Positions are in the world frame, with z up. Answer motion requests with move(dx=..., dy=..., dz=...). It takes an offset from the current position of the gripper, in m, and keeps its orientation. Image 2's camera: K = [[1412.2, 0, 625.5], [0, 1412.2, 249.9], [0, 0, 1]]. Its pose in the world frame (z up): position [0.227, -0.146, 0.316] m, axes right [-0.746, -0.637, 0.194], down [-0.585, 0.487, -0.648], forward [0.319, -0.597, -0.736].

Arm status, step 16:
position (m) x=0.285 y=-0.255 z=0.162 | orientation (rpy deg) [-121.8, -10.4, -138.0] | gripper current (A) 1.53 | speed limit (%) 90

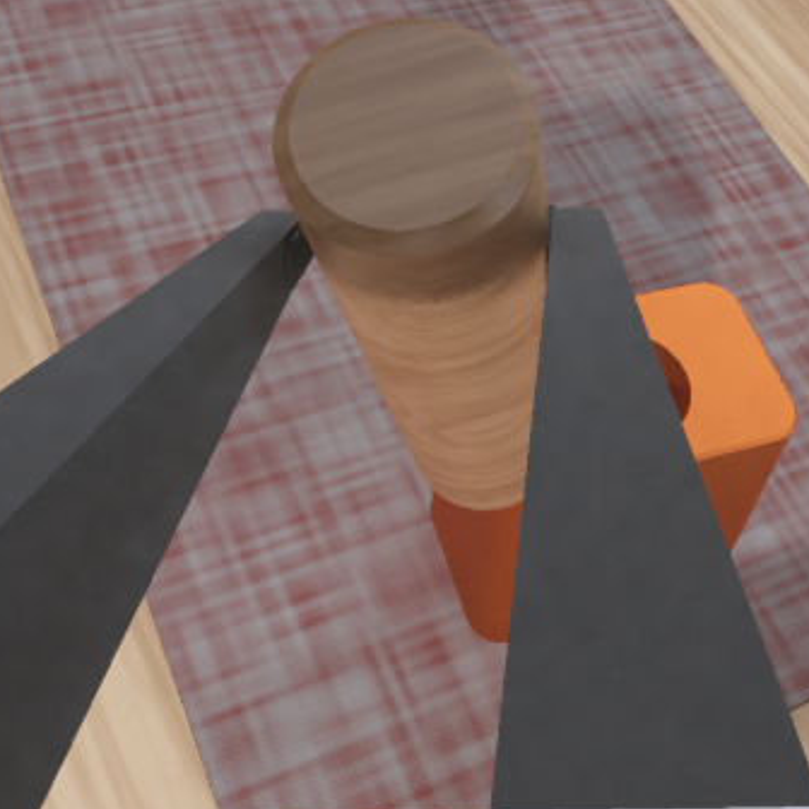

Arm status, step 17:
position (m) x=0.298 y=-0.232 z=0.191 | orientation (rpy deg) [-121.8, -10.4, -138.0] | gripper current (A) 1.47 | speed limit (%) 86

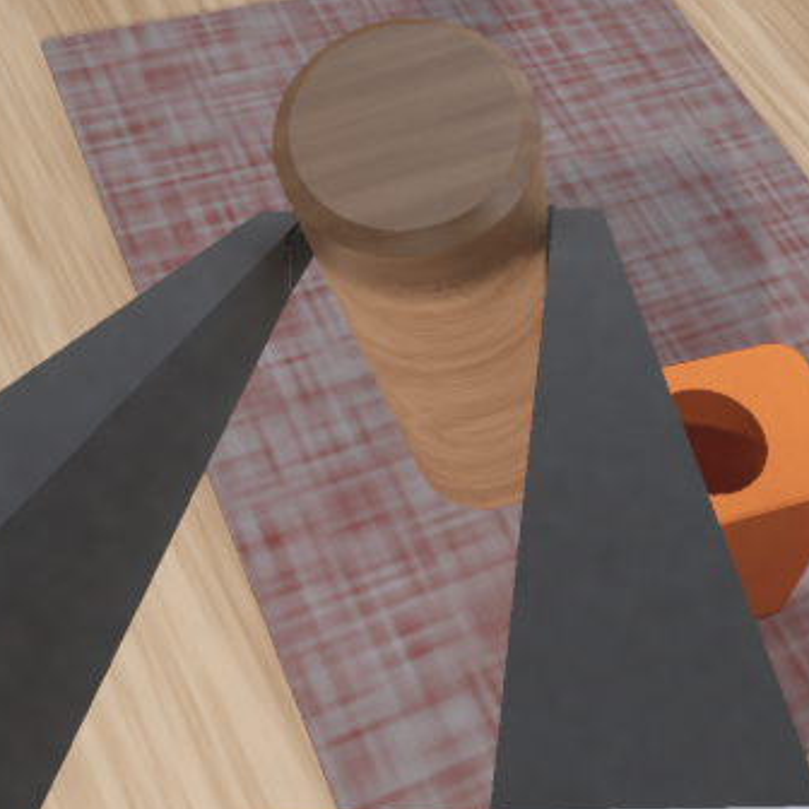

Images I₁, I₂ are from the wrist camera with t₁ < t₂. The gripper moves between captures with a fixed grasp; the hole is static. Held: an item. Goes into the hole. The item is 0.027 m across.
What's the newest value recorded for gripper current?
1.47 A

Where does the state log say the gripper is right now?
x=0.298 y=-0.232 z=0.191

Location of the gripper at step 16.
x=0.285 y=-0.255 z=0.162

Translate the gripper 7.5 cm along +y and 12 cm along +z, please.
move(dx=0.000, dy=0.075, dz=0.120)
